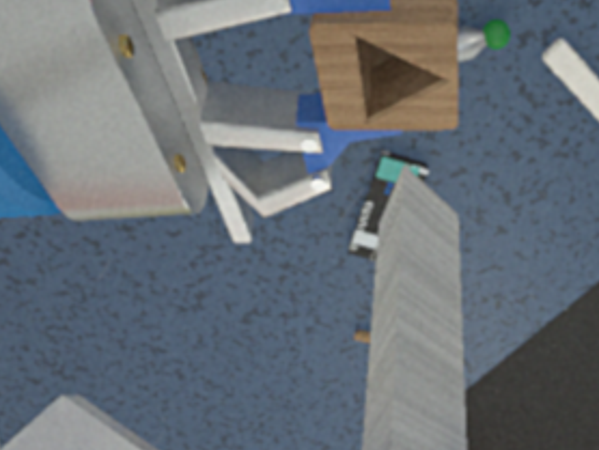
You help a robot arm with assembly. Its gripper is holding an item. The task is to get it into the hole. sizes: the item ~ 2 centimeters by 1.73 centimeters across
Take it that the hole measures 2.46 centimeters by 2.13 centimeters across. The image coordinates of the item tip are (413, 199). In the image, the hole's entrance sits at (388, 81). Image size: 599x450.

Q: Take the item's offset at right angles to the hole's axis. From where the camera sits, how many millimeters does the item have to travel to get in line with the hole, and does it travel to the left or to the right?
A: 8.0 mm, to the left
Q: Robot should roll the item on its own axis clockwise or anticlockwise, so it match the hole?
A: anticlockwise
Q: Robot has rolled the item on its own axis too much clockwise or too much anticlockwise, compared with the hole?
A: clockwise
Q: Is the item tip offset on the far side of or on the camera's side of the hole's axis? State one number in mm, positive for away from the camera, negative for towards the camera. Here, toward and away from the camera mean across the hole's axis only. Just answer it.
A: +11.1
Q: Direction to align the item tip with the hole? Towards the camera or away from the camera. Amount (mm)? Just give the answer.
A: towards, 11.1 mm
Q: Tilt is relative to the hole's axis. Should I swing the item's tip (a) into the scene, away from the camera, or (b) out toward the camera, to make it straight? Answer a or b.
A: b
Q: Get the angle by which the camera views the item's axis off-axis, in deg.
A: 42.1°
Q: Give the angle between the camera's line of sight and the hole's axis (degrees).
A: 34.9°
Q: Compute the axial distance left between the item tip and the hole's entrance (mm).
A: 30.4 mm
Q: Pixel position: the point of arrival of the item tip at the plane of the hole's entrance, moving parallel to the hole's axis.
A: (417, 120)
